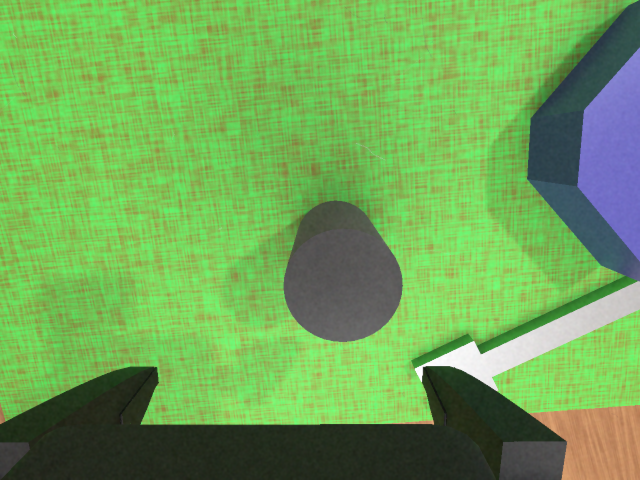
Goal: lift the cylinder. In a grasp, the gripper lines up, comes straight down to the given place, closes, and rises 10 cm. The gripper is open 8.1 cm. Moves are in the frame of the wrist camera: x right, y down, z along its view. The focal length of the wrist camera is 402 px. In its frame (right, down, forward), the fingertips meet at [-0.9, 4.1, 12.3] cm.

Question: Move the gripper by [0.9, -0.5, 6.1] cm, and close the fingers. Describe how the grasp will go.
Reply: It slips out as the fingers close.

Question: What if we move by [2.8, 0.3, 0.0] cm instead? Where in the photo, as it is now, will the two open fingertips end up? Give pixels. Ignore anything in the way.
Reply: [249, 384] and [513, 384]

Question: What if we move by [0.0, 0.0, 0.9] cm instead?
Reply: [168, 366] and [415, 365]
